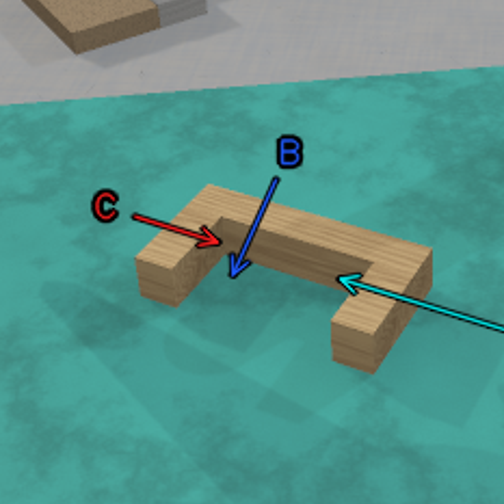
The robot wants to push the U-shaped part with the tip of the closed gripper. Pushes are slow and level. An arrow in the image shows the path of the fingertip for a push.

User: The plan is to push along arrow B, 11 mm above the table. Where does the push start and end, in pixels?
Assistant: From (276, 179) to (233, 274)

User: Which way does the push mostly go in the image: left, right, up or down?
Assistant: down

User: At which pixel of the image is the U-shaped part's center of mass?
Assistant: (293, 261)

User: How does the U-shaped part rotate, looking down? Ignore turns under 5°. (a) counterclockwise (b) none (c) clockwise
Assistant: a
